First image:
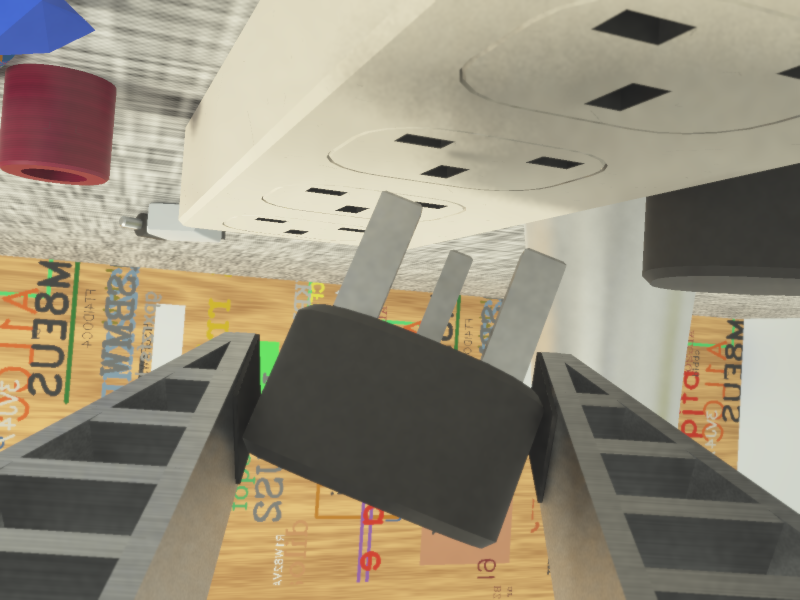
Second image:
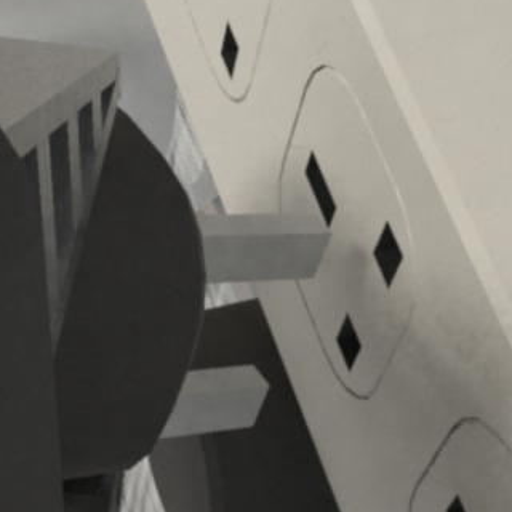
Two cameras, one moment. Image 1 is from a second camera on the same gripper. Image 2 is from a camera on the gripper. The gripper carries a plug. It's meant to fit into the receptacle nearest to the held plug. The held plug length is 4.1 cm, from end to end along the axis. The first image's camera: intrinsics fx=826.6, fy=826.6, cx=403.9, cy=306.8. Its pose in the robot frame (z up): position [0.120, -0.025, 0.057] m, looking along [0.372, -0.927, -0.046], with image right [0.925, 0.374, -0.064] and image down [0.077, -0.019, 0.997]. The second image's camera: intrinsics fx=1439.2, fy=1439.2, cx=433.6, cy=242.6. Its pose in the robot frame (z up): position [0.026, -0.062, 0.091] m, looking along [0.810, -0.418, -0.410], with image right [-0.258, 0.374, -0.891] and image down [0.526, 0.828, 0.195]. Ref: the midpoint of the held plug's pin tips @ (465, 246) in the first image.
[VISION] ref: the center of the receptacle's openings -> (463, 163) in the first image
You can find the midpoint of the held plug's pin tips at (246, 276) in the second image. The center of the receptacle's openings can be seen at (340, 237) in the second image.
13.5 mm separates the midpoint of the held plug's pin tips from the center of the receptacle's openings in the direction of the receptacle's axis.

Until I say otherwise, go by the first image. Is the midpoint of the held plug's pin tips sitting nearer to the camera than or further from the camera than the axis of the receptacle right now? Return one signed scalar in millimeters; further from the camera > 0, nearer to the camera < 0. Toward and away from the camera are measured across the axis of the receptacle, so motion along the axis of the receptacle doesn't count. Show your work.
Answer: The first image: leading end at (465, 246), receptacle at (463, 163)
The second image: leading end at (246, 276), receptacle at (340, 237)
Let g be the gap along the axis, d the offset away from the first image's camera, and s the offset to the right in the first image
s ≈ 1.1 mm
In the first image it looks 12.6 mm out along the axis: 0.98 g + 0.22 d = 12.6
In the second image it looks 2.2 mm across the axis (down is positive): -0.59 d + 0.81 s = 2.2
Solving: g = 13.4 mm, d = -2.2 mm
=> -2.2
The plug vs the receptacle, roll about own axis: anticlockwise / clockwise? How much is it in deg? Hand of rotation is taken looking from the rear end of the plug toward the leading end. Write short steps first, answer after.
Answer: Across its leading end, its midline runs from (381, 212) to (549, 280)
Matched to the receptacle, that would run from (388, 204) to (537, 285)
So it's rolled about 21° anticlockwise
=> Anticlockwise, 21°
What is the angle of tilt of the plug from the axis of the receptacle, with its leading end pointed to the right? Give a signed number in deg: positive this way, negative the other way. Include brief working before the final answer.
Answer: Leading end at (465, 246)
30 mm back along its center line: (393, 426)
If it were straight, that would be at (453, 439)
The difference has a component of 60.0 px to the left
At about 6.59 px/mm, that's 60.0 / 6.59 = 9.1 mm
Its rear end leans asin(9.1 / 30) = 18° that way, so its leading end points to the right
=> 18
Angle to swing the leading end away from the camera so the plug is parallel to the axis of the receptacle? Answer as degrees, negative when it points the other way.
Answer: -11
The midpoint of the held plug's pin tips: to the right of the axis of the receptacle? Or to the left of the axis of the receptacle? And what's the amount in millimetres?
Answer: Right, 1.1 mm
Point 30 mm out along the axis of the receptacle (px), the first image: (452, 351)
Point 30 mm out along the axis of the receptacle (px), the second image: (107, 286)
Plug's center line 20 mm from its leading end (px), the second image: (99, 282)
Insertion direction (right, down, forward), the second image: [0.89, -0.20, 0.41]
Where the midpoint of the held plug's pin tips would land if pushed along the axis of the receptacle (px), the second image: (347, 254)
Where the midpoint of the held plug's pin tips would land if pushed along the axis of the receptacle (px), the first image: (470, 161)
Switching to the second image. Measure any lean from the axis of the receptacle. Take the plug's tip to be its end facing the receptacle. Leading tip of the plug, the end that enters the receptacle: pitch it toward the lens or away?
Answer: Toward the lens
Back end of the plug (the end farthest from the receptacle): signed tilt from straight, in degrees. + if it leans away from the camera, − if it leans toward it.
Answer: -19°
